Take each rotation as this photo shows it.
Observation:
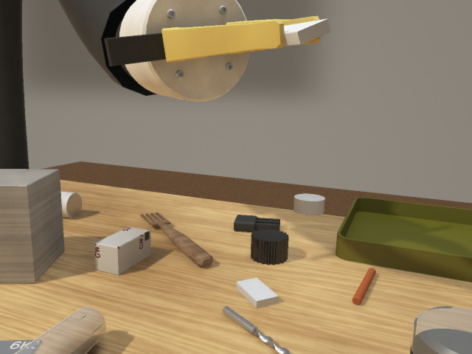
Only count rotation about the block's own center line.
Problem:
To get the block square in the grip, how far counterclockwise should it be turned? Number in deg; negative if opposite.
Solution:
-12.7
